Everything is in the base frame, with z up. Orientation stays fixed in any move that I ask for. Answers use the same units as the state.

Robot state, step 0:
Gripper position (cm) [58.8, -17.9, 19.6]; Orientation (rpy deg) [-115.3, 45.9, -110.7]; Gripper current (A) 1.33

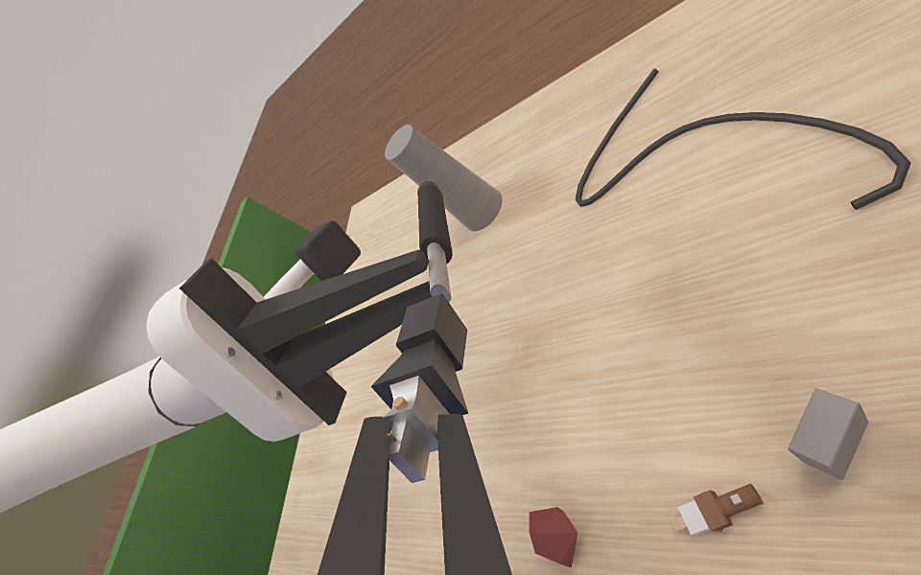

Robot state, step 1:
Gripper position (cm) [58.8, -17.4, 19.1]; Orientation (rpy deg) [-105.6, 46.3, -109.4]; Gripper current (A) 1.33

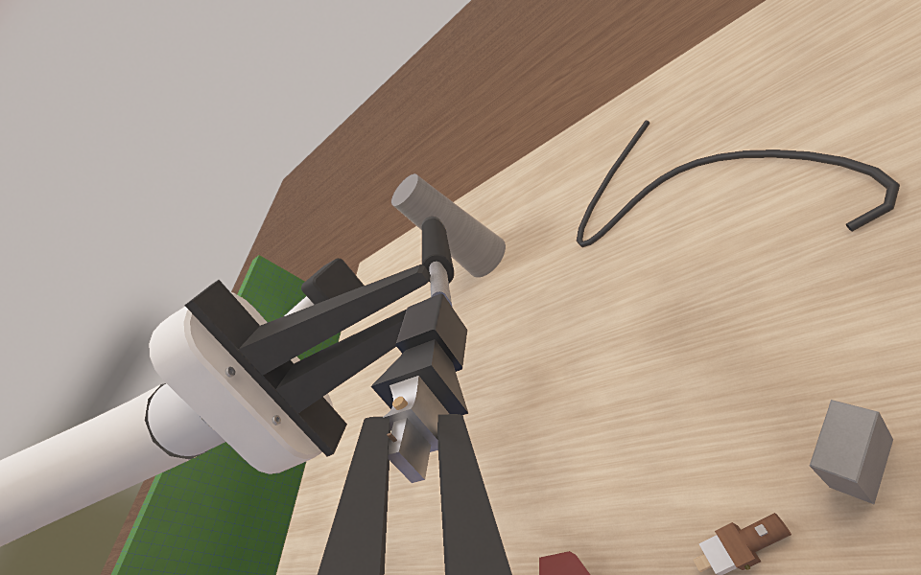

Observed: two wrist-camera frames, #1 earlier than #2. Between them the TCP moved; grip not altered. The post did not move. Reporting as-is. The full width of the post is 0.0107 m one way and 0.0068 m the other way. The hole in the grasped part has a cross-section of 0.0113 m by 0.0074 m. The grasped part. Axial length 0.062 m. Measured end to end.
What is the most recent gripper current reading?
1.33 A
